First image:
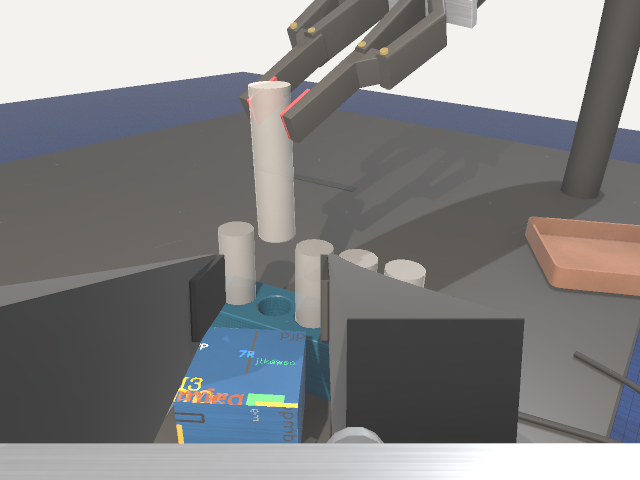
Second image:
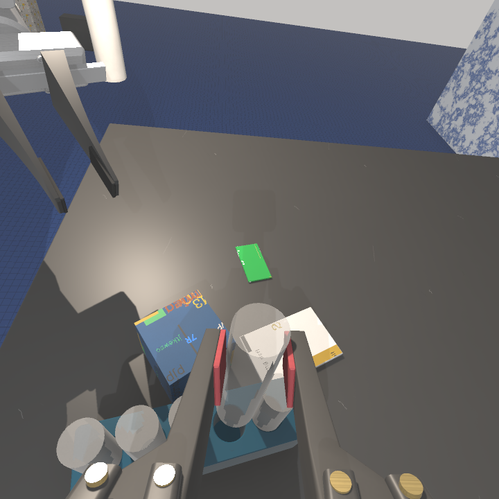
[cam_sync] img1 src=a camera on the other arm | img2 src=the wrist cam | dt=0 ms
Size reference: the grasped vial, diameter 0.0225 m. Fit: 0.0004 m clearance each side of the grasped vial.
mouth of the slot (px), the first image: [274, 305]
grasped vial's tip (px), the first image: [277, 235]
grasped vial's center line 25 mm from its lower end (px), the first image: [275, 197]
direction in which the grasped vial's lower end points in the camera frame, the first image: [0.01, 0.89, 0.46]
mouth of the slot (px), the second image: [230, 422]
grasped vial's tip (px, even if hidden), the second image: [235, 406]
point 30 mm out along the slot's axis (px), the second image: [233, 411]
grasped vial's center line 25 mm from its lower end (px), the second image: [240, 390]
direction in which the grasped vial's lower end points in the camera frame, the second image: [-0.14, 0.68, 0.72]
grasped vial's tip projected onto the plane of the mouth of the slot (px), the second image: [229, 426]
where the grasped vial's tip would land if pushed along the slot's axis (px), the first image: [277, 304]
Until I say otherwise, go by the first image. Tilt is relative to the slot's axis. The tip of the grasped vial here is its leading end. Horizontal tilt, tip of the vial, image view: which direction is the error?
Right
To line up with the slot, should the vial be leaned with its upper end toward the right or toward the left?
Its upper end should be leaned toward the right.
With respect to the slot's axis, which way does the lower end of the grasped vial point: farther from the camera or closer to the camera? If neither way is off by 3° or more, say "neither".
neither
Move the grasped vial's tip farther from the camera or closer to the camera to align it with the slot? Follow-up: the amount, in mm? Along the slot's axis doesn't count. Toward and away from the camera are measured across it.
1.2 mm closer
